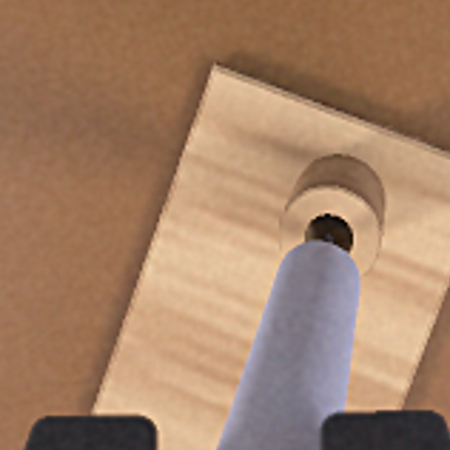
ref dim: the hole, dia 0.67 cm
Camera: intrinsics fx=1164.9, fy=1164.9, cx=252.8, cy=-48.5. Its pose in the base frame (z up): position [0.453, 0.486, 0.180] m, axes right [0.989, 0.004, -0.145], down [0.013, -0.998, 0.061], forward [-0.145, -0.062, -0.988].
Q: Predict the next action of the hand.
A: It's lined up and straight, so push it straight in.
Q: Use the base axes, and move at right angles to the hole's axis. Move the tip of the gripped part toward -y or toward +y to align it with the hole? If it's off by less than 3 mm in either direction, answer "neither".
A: neither
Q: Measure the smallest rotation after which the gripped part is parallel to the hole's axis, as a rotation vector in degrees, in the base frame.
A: [0, -1, 0]
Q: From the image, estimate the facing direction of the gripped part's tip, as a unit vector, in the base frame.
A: [-0.01, 0.01, -1.00]
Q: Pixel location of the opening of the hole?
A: (329, 238)
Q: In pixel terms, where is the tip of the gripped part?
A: (328, 239)
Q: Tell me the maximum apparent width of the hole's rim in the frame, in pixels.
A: 50
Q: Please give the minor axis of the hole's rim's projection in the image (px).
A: 47
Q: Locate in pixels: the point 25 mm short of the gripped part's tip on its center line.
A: (312, 307)
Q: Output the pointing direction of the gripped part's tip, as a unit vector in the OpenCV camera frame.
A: [0.14, -0.07, 0.99]
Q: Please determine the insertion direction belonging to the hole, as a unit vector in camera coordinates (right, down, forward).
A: [0.15, -0.06, 0.99]
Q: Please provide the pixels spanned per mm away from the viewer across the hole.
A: 7.1
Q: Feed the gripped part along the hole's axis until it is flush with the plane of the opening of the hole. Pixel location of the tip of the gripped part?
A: (329, 236)
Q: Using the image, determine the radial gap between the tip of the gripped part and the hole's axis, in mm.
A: 0
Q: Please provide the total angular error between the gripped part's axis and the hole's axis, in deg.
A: 1
